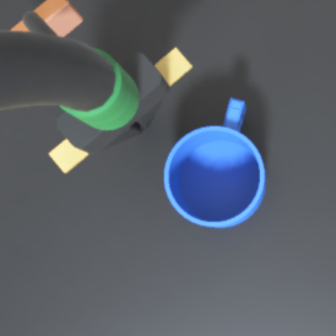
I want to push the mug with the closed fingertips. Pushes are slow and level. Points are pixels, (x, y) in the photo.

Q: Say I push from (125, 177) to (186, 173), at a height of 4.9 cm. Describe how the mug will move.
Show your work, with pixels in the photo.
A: In the photo, it goes mostly right.
The center of mass is at (220, 173).
The push's line passes through the center of mass.
Pushing right, through the center of mass, slides it with almost no turn.
Answer: It slides along with almost no turn.
